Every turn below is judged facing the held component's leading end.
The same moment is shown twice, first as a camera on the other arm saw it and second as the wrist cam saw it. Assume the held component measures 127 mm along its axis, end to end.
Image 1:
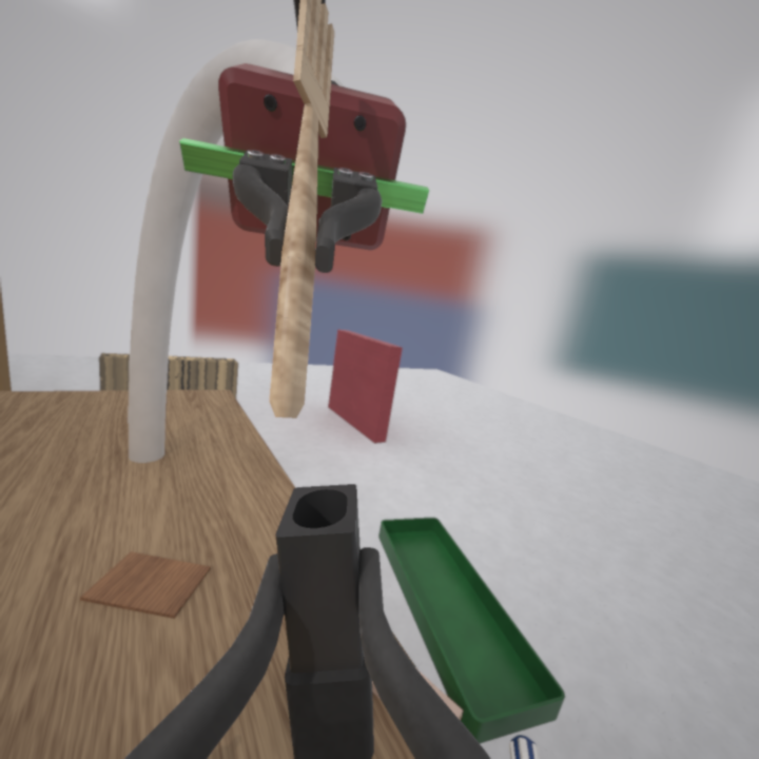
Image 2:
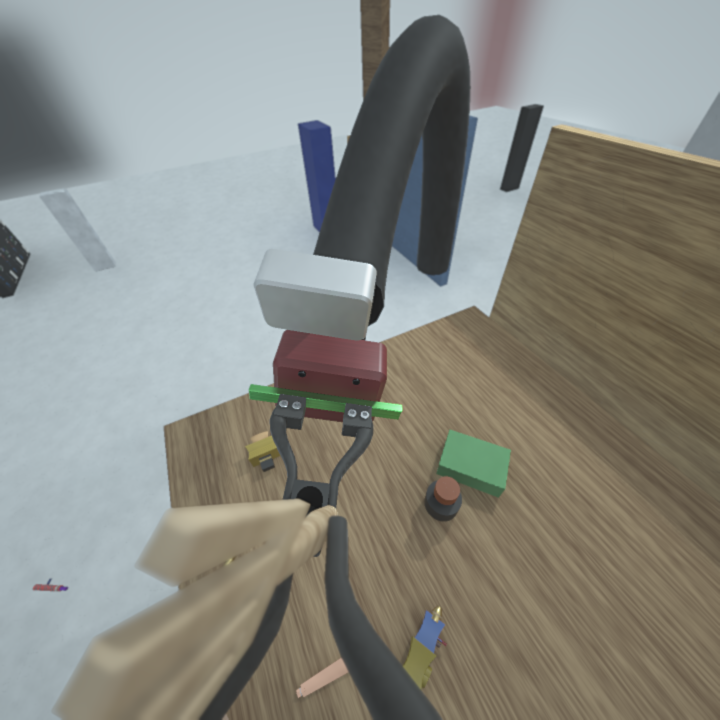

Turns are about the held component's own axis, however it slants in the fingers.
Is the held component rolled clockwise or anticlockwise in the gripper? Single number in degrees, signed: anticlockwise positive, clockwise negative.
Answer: 25.3
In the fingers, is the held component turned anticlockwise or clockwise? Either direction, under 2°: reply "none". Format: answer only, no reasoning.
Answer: Anticlockwise
